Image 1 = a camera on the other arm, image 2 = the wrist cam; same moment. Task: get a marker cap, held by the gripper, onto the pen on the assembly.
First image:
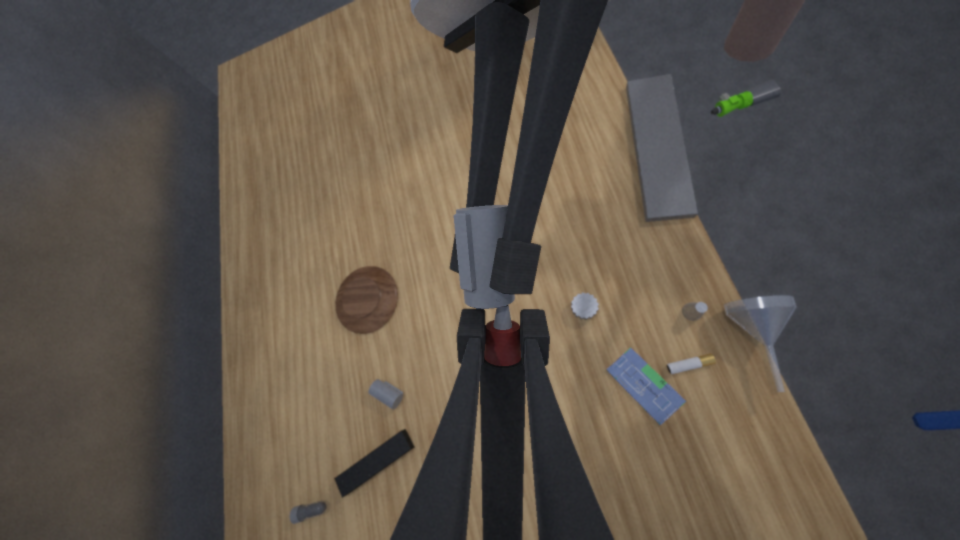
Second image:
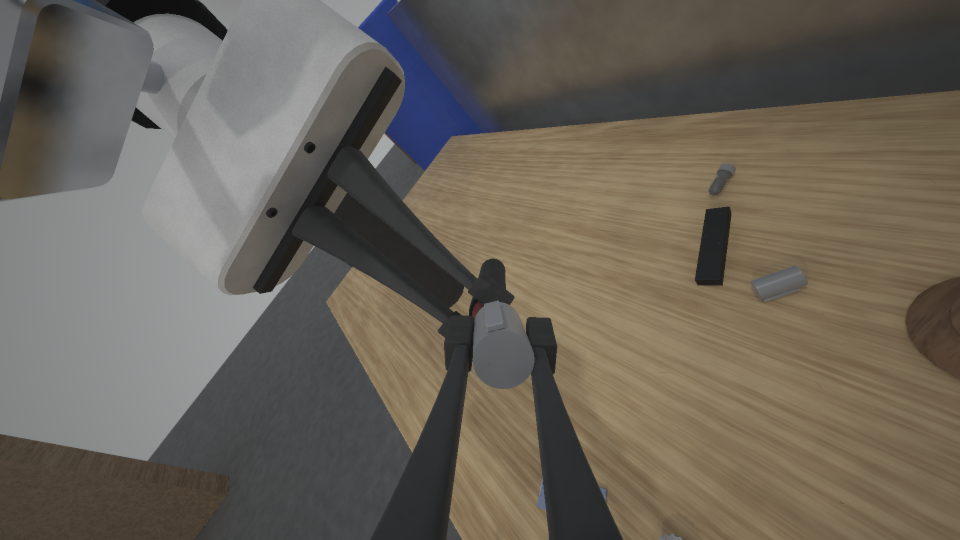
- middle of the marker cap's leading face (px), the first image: (489, 300)
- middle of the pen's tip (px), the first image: (502, 304)
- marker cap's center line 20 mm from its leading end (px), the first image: (485, 250)
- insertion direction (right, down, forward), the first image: [0.02, 0.96, 0.26]
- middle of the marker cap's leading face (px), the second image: (497, 324)
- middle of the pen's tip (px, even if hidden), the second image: (485, 329)
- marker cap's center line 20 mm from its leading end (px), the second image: (500, 341)
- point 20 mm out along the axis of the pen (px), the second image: (483, 349)
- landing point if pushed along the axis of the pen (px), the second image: (497, 323)
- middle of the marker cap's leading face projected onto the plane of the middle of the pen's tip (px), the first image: (489, 302)
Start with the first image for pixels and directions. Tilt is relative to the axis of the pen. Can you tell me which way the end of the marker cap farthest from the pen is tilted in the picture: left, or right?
Left
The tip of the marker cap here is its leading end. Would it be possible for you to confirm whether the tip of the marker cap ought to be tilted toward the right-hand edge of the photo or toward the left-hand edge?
It ought to be tilted toward the left-hand edge.
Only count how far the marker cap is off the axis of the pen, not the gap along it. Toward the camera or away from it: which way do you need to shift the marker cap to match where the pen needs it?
Toward
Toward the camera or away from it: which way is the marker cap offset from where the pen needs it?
Away
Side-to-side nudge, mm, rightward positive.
5.2 mm
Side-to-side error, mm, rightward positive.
-5.2 mm
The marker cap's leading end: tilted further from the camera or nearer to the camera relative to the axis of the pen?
nearer
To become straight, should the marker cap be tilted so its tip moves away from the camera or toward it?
It should be tilted so its tip moves away from the camera.
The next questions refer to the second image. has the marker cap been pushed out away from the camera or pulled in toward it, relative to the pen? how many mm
pulled in toward the camera, 3.1 mm
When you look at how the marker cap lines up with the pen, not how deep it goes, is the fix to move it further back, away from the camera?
Yes
